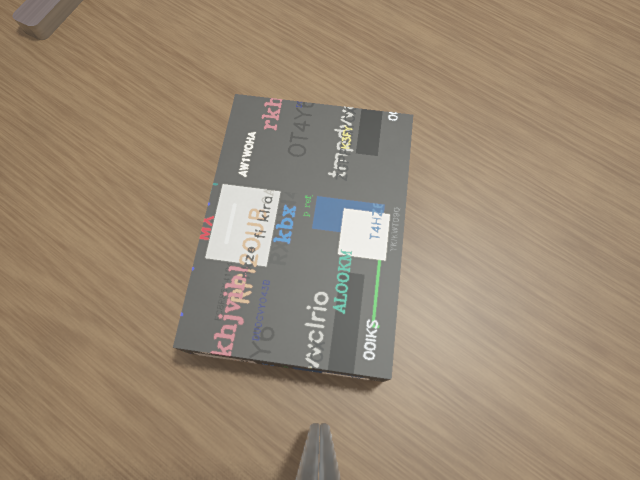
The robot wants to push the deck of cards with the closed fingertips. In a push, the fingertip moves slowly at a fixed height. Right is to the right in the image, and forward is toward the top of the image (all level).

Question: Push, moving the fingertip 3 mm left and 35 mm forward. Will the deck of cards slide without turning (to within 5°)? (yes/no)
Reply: yes
